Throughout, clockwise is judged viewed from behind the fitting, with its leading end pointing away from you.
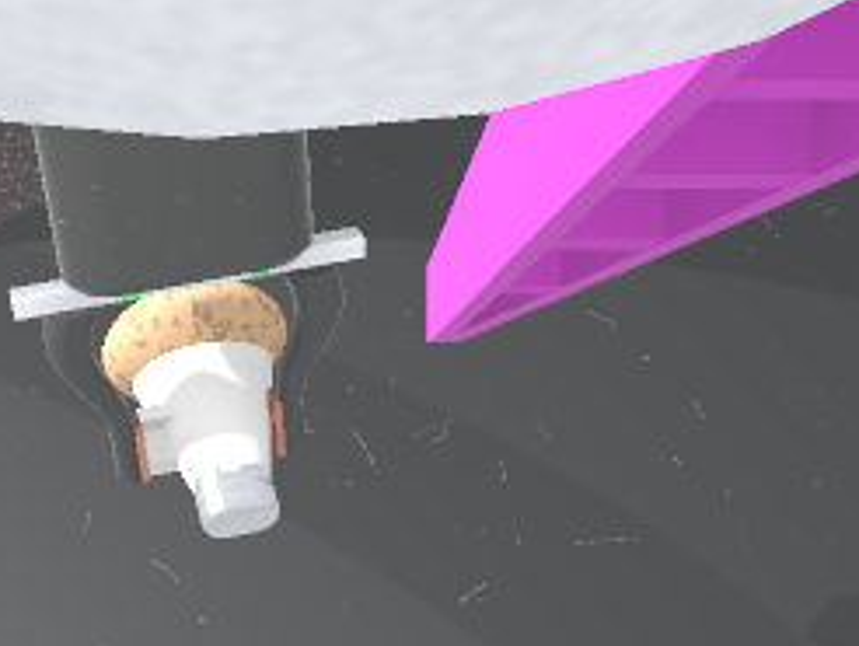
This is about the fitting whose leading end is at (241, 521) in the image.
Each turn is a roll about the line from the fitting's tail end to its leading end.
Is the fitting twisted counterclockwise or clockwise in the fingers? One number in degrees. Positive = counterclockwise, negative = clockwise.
0
